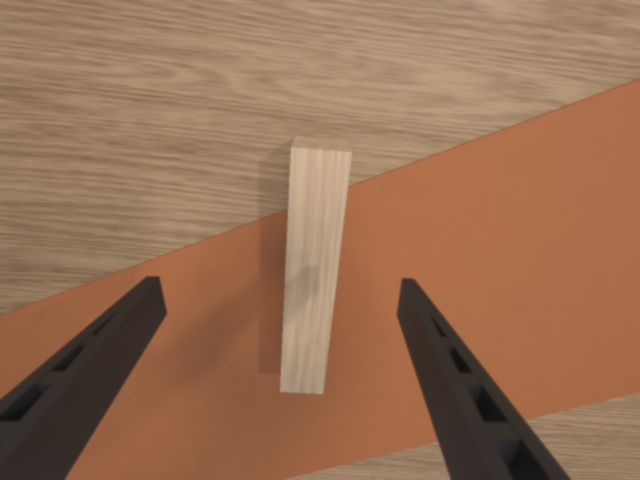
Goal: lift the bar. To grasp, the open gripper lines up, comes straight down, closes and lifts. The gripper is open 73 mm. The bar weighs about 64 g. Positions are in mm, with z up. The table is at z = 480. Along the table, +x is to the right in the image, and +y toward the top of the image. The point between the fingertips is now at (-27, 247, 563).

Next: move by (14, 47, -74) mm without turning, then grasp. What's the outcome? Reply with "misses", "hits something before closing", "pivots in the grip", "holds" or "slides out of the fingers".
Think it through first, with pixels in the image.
Open fingertips: (241, 113) and (403, 115)
Their height above the table: 8 mm
Way in: clear.
Between the pads: nothing. They close 4 mm to the side of it.
Answer: misses

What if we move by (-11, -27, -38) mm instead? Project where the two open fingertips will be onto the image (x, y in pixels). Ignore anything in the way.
(184, 297) and (348, 298)

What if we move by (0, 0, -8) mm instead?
(173, 281) and (393, 283)

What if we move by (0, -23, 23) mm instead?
(145, 414) and (409, 415)

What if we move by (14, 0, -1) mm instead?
(209, 293) and (442, 295)

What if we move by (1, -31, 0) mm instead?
(184, 369) and (393, 370)

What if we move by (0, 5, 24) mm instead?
(118, 336) and (422, 338)

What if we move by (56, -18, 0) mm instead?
(342, 338) and (559, 340)
